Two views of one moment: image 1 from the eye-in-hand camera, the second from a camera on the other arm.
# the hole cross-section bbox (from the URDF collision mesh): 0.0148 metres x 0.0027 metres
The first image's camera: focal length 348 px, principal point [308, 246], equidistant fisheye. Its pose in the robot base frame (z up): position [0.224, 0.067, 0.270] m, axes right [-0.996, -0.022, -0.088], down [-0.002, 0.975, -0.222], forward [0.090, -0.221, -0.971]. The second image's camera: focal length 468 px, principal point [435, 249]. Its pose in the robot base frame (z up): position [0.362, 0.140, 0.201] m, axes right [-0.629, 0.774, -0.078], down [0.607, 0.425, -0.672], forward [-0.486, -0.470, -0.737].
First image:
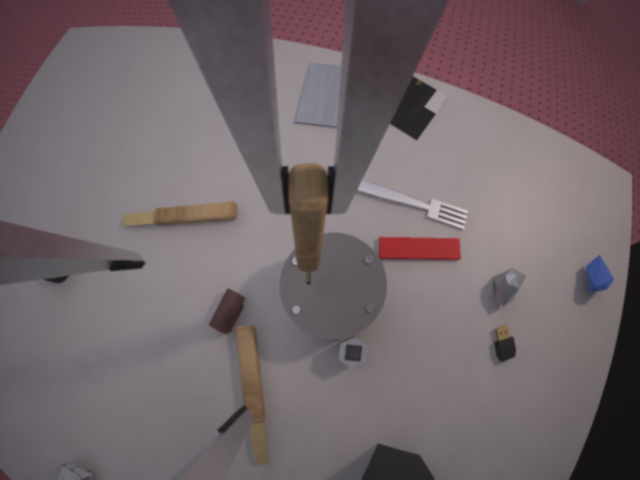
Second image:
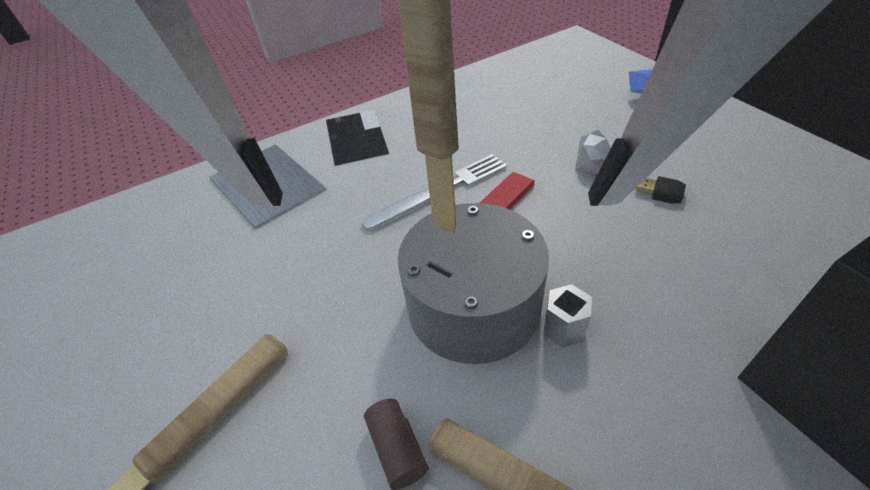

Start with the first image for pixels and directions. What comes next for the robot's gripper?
Tilt the held part's tail end 5° to the left and 4° toward the bottom of the picture, pivoting on its bottom. Move the held part 0.0025 m to the left and 0.0040 m toward the top of the picture. Then slide it straight in.

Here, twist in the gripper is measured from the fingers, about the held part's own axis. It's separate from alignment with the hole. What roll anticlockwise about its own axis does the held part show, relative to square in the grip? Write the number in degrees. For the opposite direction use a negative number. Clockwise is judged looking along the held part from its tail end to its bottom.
1
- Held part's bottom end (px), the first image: [308, 274]
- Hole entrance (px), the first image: [308, 274]
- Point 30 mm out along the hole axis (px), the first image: [304, 268]
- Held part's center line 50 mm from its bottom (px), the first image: [308, 253]
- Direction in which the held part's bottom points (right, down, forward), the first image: [0.00, 0.30, 0.95]
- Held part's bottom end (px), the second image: [445, 230]
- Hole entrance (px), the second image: [439, 269]
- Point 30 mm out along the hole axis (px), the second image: [435, 229]
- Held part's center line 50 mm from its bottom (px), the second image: [436, 135]
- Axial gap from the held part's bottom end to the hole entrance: 0.0295 m
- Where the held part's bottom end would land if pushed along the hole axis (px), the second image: [448, 269]
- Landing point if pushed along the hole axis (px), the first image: [311, 280]
